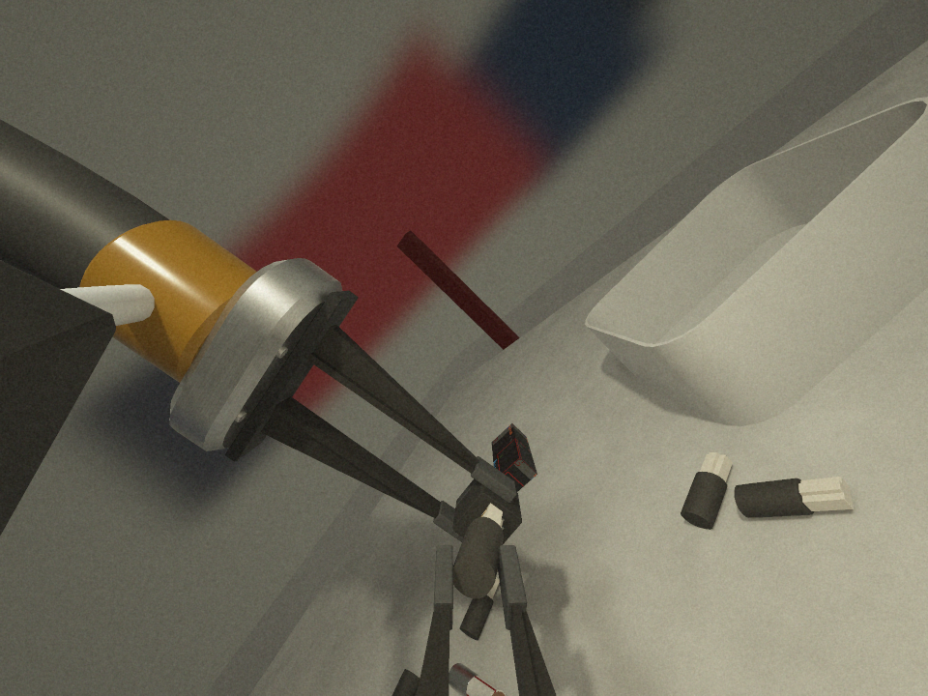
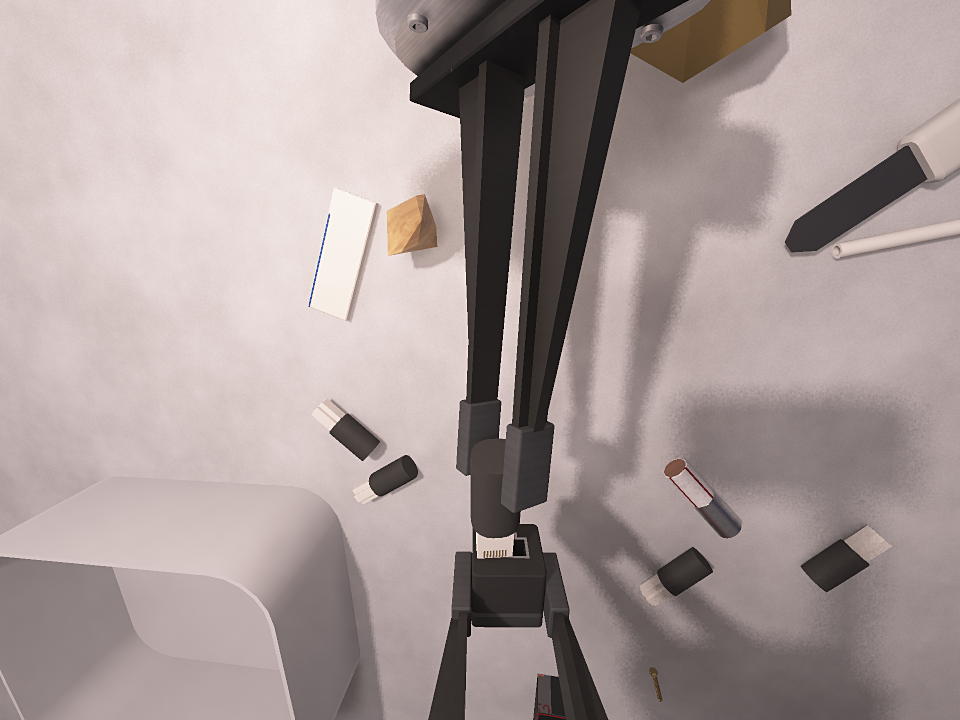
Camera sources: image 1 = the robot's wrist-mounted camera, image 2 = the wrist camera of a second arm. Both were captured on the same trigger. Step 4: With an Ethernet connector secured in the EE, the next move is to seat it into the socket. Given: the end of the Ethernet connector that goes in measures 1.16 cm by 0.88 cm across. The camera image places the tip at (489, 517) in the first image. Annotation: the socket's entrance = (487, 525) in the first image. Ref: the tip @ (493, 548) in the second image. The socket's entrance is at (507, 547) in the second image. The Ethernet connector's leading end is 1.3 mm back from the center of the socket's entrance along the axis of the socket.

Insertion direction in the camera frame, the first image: [0.06, -0.17, 0.98]
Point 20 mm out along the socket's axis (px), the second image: (509, 498)

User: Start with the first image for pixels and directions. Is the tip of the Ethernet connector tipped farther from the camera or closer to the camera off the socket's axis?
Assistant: Farther

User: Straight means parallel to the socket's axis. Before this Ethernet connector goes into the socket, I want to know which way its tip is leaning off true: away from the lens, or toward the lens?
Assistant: Away from the lens
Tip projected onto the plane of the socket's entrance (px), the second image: (493, 552)
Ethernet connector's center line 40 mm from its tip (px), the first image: (474, 573)

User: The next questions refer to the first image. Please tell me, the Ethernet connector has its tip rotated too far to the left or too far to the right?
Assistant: Too far to the right.

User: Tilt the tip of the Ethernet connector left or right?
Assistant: Left

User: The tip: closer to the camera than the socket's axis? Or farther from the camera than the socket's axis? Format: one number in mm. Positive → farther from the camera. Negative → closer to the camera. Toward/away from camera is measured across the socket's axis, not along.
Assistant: -5.0
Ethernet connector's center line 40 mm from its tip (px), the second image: (497, 460)

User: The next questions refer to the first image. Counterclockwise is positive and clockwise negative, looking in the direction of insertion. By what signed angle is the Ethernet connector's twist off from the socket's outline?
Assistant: +4°
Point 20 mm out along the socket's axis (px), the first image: (487, 556)
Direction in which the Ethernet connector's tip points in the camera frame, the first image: [0.20, -0.06, 0.98]
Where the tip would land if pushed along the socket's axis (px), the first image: (489, 515)

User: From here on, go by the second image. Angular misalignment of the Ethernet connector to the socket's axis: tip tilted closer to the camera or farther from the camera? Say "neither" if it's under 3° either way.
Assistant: Farther

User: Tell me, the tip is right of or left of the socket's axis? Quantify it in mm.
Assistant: Left, 4.5 mm
